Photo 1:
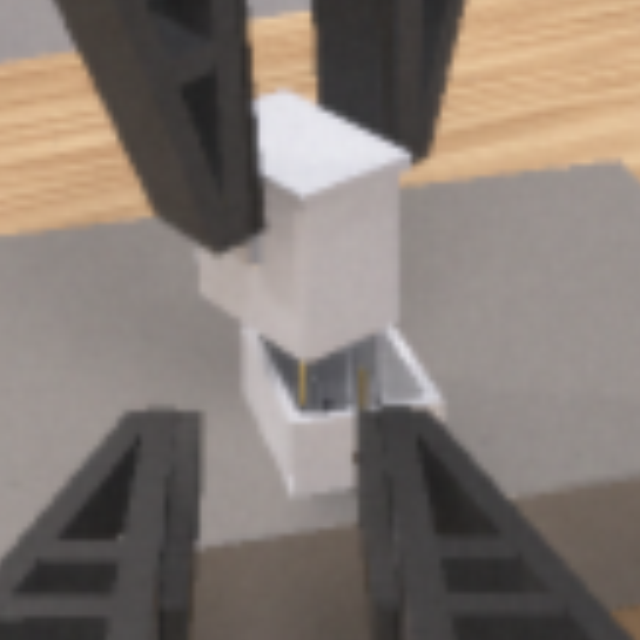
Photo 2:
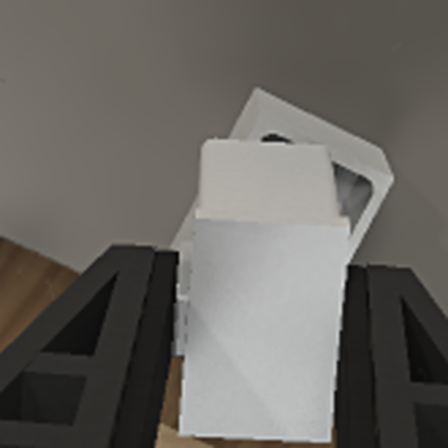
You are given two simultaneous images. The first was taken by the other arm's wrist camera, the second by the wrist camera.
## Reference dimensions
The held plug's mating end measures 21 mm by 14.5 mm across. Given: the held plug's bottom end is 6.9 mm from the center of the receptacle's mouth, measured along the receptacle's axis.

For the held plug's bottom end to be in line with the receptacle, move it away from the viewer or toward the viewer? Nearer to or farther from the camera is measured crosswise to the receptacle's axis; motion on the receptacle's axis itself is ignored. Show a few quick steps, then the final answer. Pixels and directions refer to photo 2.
Photo 2: leading end at (259, 230), receptacle at (279, 237)
Photo 1: leading end at (297, 307), receptacle at (338, 362)
Let g be the gap along the axis, d the offset away from photo 2's camera, and s the offset to the right in photo 2
s ≈ -2.0 mm
In photo 2 it looks -1.2 mm out along the axis: 0.41 g + 0.91 d + 0.01 s = -1.2
In photo 1 it looks 6.5 mm out along the axis: 0.87 g - 0.29 d + 0.39 s = 6.5
Solving: g = 6.9 mm, d = -4.4 mm
So: Away
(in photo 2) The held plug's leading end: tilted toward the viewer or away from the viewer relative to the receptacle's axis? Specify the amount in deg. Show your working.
If it were straight, the held plug would be seen about 24° from end-on
It's seen about 26° from end-on
Its rear end leans 26 - 24 = 2° away from the viewer, so its leading end points toward the viewer
So: Toward, 2 degrees
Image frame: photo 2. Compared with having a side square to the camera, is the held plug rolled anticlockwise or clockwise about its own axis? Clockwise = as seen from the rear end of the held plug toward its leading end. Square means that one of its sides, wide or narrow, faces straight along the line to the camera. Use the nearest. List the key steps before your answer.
Across its leading end, its midline runs from (195, 226) to (324, 233)
Square to the camera, that would run from (195, 233) to (324, 226)
So it's rolled about 6° clockwise
So: Clockwise
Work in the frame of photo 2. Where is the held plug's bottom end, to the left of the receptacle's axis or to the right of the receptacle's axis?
Left
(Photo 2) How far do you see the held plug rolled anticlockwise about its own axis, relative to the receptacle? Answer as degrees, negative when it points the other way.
+24
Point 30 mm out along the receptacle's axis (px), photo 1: (336, 124)
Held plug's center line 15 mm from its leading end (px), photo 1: (294, 193)
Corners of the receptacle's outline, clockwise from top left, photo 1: (255, 329), (373, 313), (428, 397), (299, 416)
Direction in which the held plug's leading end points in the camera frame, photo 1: [0.04, 0.86, 0.51]
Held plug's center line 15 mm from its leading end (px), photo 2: (262, 297)
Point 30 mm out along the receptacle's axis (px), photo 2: (304, 367)
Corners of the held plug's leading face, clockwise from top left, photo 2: (202, 136), (332, 144), (316, 321), (188, 314)
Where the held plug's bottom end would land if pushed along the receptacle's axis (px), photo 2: (255, 205)
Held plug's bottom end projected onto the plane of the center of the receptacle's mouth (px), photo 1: (299, 358)
